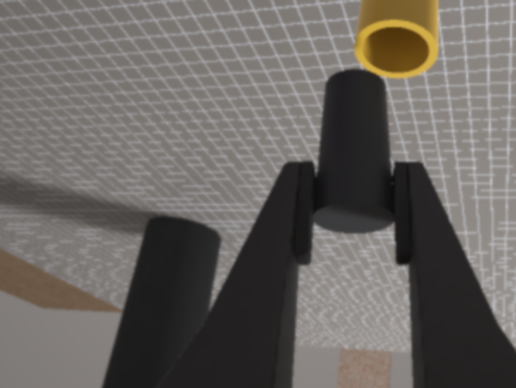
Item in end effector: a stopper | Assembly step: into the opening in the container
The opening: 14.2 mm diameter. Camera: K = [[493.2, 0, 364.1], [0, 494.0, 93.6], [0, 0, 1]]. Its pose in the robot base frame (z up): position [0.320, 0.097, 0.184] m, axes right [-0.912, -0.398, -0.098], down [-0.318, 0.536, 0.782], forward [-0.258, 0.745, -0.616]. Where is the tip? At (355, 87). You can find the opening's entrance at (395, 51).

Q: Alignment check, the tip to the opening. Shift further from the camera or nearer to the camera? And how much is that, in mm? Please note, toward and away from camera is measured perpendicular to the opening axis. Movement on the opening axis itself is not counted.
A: Nearer, 2.8 mm
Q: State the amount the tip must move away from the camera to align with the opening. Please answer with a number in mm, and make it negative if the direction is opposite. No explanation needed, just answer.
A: -2.8
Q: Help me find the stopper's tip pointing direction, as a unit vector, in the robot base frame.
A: [0.11, 0.00, -0.99]
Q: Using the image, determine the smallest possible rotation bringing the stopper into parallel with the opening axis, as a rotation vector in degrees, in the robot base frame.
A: [0, 6, 0]
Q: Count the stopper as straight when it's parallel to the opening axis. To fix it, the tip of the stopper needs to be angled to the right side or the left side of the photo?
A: It needs to be angled to the right side.
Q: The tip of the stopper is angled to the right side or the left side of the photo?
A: It is angled to the left side.
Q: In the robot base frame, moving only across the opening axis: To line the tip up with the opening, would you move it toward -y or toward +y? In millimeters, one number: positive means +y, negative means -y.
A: -5.2
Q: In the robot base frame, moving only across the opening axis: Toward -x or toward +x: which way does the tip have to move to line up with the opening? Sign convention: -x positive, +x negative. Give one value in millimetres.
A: 6.0
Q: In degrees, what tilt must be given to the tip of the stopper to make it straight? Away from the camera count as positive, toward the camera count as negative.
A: +2°
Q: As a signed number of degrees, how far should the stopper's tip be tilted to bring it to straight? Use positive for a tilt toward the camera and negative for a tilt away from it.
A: -2°
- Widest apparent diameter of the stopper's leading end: 61 px
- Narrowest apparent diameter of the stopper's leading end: 36 px
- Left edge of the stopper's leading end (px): (325, 86)
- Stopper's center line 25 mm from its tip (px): (354, 202)
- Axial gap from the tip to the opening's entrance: 8.9 mm
